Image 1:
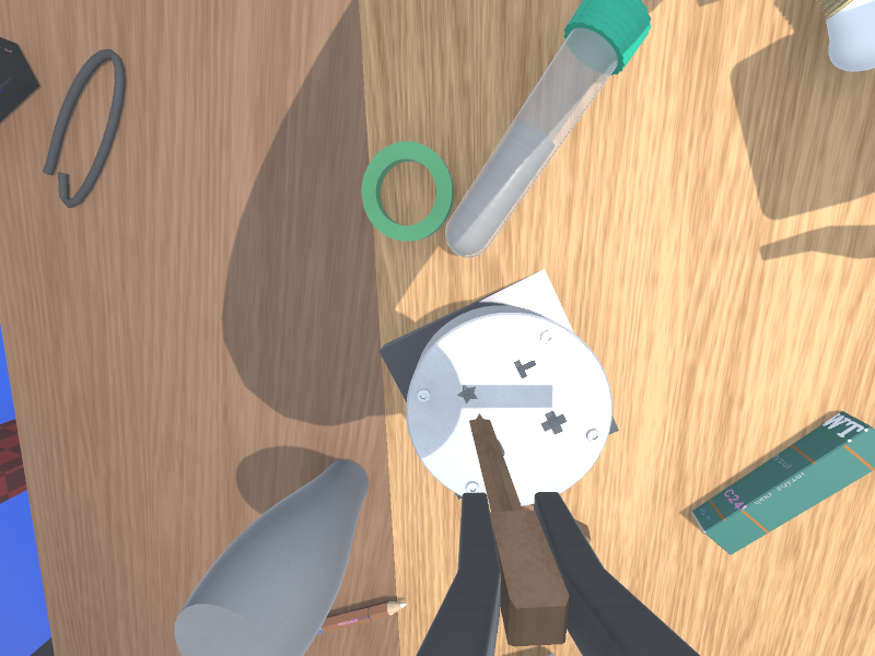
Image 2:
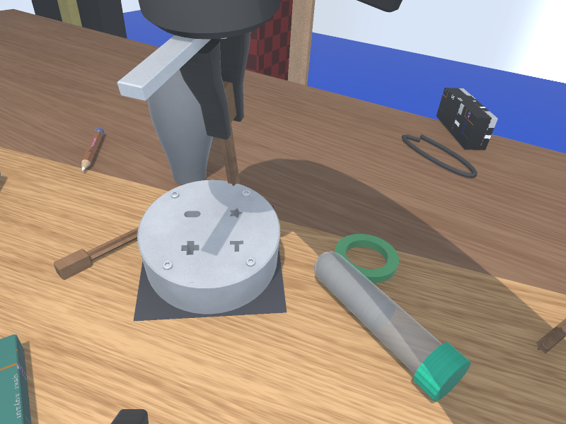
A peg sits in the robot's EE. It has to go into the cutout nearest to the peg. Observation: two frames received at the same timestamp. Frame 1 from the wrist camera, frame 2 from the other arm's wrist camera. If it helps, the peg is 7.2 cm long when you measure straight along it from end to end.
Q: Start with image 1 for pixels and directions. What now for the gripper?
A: Tilt the peg's tail end 4 degrees left and 5 degrees closer to the camera, pivoting on its leading end. Roll it 26 degrees counterclockwise, as seen from its tail end. Move the peg 3.0 mm left. Then slide it straight in.
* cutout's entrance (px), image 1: [467, 393]
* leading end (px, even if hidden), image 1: [479, 422]
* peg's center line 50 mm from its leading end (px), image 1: [510, 527]
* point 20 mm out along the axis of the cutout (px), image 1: [469, 410]
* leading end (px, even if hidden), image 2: [234, 182]
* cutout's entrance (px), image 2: [235, 213]
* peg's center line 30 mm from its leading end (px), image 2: [228, 147]
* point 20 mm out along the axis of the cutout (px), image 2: [235, 193]
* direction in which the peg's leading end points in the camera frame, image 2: [0.02, 0.64, 0.77]
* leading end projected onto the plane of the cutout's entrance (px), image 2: [234, 216]
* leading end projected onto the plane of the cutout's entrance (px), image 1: [474, 392]

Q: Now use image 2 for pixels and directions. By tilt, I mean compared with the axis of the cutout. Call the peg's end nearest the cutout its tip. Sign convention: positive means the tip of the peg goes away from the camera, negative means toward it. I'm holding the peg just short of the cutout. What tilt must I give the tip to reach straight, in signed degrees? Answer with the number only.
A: -2

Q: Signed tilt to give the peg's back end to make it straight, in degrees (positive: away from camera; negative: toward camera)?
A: +2°
